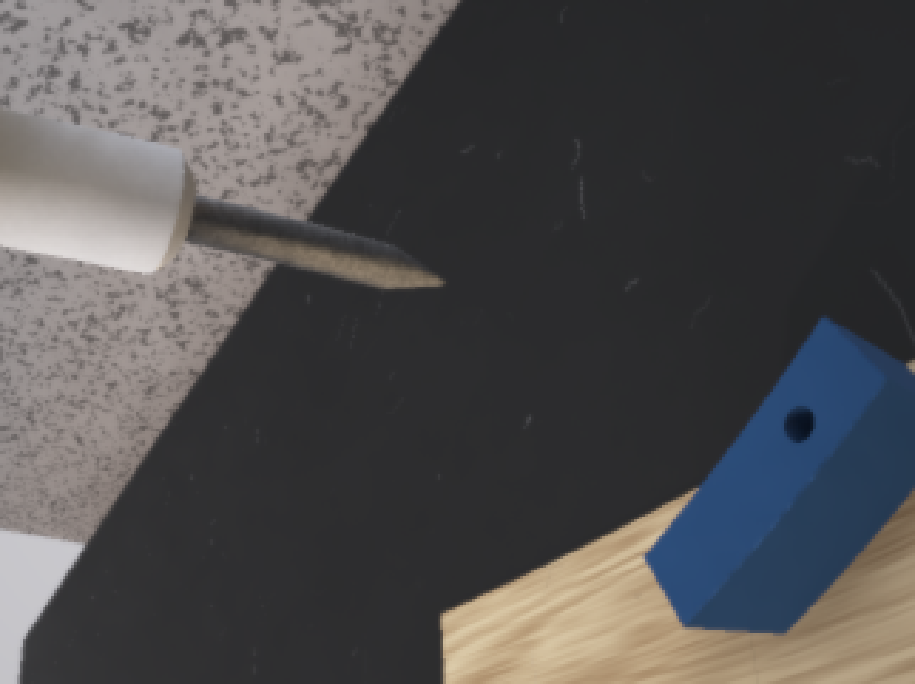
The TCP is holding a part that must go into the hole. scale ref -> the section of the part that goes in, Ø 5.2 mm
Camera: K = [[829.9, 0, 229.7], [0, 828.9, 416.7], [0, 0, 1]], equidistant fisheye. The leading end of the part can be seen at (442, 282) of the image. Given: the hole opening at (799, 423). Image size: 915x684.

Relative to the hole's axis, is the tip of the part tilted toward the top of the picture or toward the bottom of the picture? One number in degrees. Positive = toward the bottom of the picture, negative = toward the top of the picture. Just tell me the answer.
-1.9
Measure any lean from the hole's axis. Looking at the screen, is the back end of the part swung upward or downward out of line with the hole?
downward
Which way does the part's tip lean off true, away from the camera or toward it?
Away
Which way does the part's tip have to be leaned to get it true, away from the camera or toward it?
Toward
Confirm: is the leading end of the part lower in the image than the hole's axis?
No
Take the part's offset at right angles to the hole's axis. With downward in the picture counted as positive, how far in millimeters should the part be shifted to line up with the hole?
+1.9 mm
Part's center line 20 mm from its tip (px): (293, 242)
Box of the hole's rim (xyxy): [784, 405, 814, 442]
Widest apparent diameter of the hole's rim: 38 px
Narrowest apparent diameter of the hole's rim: 29 px
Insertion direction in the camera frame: [0.93, 0.20, 0.30]
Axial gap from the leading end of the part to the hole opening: 79.1 mm
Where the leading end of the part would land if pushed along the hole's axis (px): (805, 414)
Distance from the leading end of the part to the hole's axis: 2.0 mm
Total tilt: 4.9°
